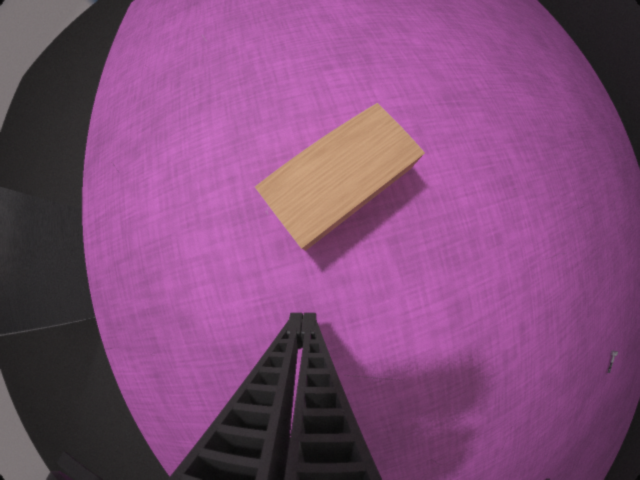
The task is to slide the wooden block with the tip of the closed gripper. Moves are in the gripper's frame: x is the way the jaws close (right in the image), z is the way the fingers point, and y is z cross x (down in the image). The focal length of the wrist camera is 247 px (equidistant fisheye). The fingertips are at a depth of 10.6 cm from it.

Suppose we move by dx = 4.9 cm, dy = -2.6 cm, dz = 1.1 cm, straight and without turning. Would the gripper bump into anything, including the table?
No

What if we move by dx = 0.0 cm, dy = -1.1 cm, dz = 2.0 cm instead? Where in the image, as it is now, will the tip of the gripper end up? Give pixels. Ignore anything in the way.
[305, 278]

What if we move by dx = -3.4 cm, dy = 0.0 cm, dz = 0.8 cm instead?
[237, 308]
